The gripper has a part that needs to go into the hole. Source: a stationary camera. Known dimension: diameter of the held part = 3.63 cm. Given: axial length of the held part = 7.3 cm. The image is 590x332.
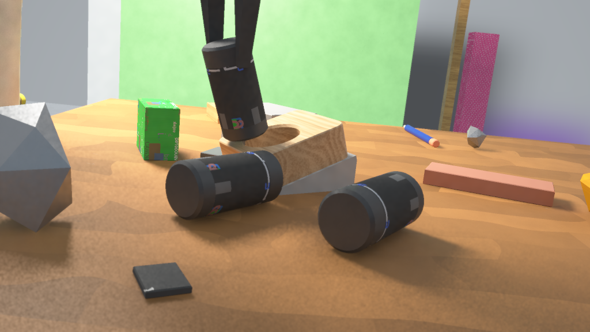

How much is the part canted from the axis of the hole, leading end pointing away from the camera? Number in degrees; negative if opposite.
0
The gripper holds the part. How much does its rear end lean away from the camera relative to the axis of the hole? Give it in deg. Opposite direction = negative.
0
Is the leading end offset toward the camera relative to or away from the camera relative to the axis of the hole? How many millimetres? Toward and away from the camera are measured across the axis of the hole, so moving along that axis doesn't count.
Unclear from this view: somewhere between 2.0 mm away and 13.0 mm away. I'd look again from closer, or from another side.
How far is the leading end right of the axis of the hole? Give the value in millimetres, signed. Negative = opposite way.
-19.6
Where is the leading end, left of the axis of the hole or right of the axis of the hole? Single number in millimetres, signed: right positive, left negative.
-19.6
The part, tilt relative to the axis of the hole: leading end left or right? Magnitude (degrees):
0 deg
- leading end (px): [246, 133]
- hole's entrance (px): [271, 135]
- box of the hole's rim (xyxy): [244, 124, 299, 146]
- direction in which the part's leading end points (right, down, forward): [0.18, 0.90, 0.39]
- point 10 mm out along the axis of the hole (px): [269, 123]
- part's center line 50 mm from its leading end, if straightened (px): [231, 72]
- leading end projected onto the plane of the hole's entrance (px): [247, 138]
